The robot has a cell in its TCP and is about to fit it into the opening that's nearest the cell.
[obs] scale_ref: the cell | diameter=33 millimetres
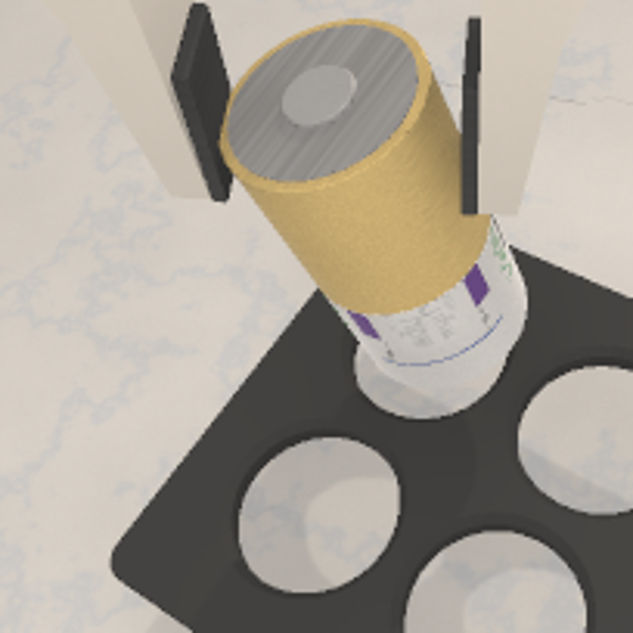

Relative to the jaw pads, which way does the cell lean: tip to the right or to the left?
Right
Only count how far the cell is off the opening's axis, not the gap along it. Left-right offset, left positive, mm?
-5 mm
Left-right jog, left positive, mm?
5 mm
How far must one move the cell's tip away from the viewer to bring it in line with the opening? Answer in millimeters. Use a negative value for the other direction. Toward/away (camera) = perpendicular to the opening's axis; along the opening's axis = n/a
4
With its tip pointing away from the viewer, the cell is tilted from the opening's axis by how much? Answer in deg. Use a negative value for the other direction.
-3
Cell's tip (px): [445, 314]
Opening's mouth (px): [427, 342]
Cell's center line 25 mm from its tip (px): [403, 241]
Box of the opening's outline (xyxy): [348, 275, 506, 414]
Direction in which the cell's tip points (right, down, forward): [0.28, 0.50, 0.82]
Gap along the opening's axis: 14 mm
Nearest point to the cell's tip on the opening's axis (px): [415, 305]
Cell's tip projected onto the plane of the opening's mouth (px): [455, 350]
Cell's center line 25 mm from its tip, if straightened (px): [423, 240]
